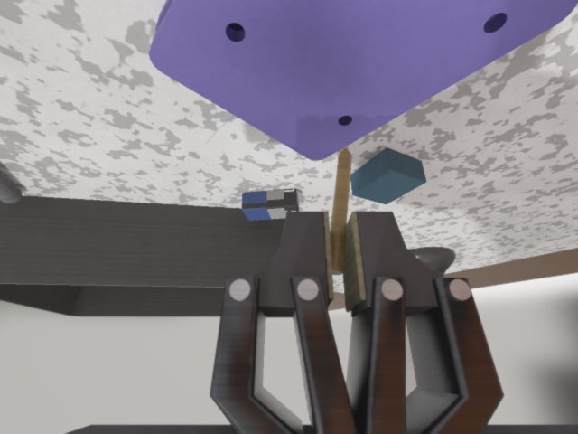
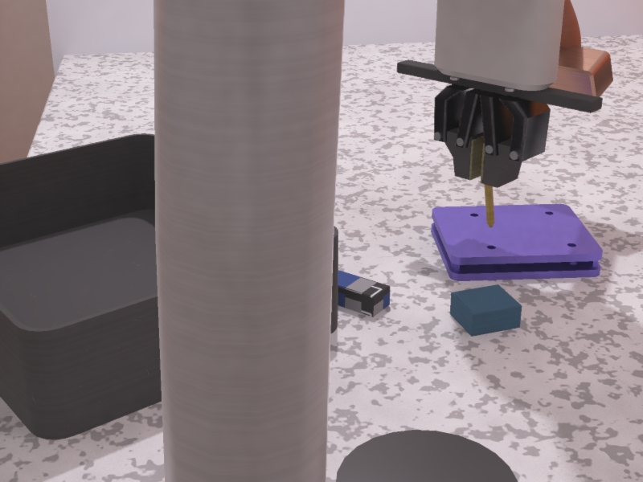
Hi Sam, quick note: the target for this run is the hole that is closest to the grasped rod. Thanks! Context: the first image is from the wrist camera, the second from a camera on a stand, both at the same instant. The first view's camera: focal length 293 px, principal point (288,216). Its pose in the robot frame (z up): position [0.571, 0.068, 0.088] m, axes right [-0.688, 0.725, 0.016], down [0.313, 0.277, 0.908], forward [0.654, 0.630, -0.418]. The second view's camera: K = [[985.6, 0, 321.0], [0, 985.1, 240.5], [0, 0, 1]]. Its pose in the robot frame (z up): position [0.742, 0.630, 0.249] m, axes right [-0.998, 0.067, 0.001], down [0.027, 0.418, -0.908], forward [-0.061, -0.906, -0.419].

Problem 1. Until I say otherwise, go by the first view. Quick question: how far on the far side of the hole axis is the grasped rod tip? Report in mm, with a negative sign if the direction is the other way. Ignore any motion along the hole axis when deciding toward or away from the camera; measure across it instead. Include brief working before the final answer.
The first view: tip at (345,149), hole at (345,120)
The second view: tip at (490,227), hole at (491,247)
Let g be the gap along the axis, d the offset away from the first view's camera, and s the offset to the right in the first view
s ≈ -1.0 mm
In the first view it looks 9.2 mm out along the axis: 0.75 g + 0.67 d = 9.2
In the second view it looks 11.0 mm out along the axis: 0.91 g - 0.4 d - 0.13 s = 11.0
Solving: g = 12.1 mm, d = 0.2 mm
=> 0.2
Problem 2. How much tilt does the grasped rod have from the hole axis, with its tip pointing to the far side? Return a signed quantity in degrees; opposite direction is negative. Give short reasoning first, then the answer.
If it were straight, the grasped rod would be seen about 53° from end-on
It's seen about 50° from end-on
Its tail end leans 53 - 50 = 3° to the near side, so its tip points to the far side
=> 3
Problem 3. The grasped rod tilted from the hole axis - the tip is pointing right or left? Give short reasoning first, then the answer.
Tip at (345,149)
30 mm back along its center line: (338,230)
If it were straight, that would be at (355,233)
The difference has a component of 16.9 px left
At about 3.49 px/mm, that's 16.9 / 3.49 = 4.8 mm
Its tail end leans asin(4.8 / 30) = 9° that way, so its tip points right
=> Right
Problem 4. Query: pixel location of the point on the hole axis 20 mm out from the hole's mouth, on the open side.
(351,168)
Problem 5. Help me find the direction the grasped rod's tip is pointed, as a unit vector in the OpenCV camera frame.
[0.16, -0.88, 0.44]
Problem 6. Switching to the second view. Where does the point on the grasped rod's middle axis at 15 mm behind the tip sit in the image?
(489,201)
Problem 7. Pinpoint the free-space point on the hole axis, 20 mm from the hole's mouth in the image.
(493,214)
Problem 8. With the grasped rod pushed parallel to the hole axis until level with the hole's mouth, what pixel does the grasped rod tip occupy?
(489,247)
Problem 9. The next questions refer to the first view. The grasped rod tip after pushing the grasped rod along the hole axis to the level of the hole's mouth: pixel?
(342,121)
